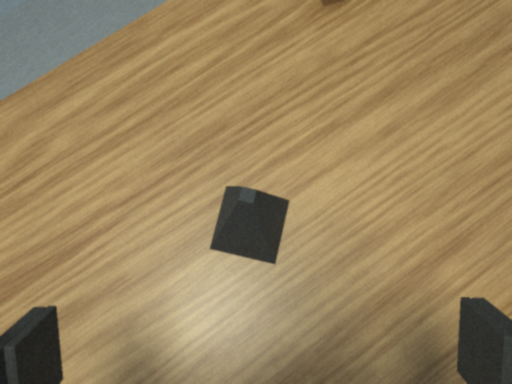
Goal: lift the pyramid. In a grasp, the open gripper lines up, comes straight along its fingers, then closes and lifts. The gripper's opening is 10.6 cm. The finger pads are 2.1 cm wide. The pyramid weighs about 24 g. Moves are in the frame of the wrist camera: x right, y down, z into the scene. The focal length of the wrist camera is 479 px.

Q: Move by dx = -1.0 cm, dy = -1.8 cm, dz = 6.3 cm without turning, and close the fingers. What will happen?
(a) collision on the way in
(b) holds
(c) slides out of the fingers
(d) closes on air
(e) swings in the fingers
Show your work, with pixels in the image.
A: Open fingertips: (101, 247) and (367, 241)
Their height above the table: 5.1 cm
Way in: clear.
Between the pads: nothing. They close 0.8 cm short of it.
Answer: d

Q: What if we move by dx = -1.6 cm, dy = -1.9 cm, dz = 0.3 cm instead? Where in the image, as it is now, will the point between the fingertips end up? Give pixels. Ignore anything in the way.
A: (201, 265)

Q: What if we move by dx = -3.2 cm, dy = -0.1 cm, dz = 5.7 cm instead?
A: (176, 291)
